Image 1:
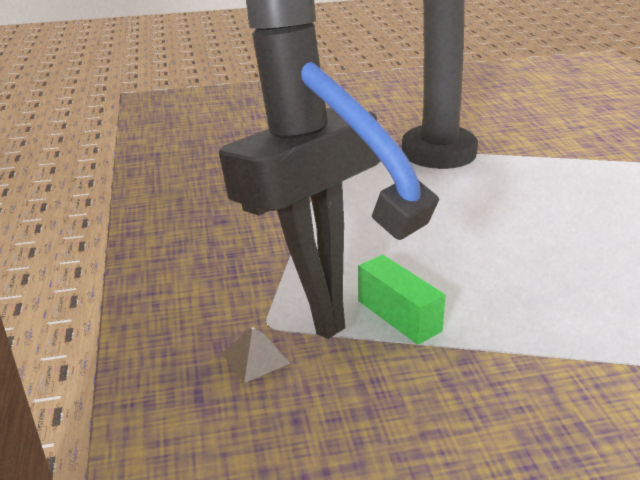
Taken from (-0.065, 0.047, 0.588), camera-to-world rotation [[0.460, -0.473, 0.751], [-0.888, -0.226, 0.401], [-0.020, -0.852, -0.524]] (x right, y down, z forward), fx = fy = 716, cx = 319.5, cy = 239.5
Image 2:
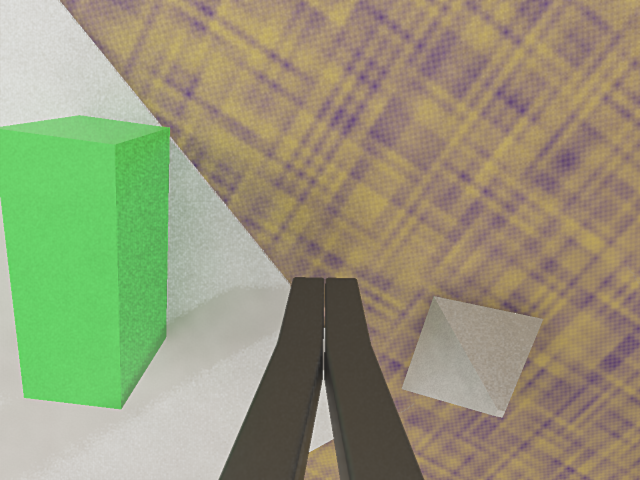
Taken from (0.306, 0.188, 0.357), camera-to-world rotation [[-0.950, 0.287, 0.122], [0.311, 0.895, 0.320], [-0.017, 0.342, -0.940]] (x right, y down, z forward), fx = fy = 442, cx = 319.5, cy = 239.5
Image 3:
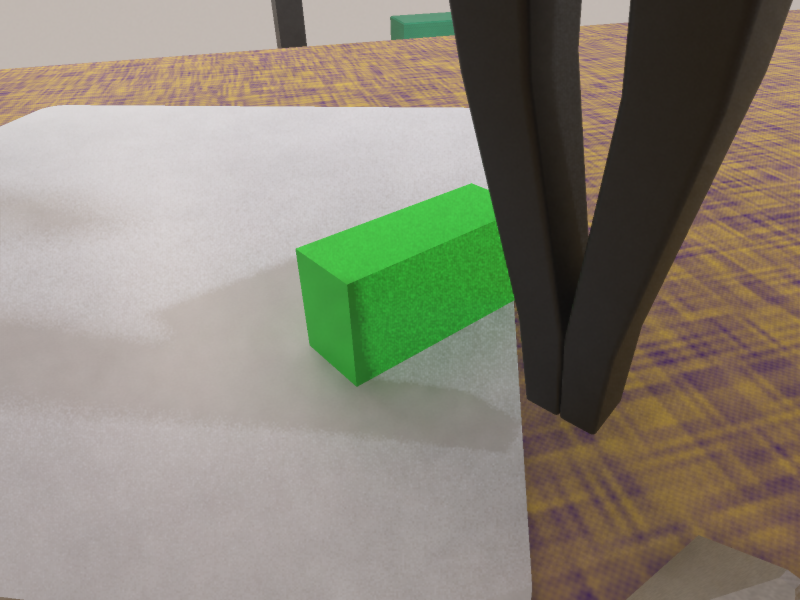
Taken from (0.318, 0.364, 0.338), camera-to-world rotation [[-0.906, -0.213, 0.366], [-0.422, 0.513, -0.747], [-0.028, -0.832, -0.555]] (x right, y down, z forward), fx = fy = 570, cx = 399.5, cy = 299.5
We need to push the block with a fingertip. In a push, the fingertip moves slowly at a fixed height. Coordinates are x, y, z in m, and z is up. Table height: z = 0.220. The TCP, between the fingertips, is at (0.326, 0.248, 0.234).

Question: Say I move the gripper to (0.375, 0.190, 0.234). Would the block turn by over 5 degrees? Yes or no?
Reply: Yes
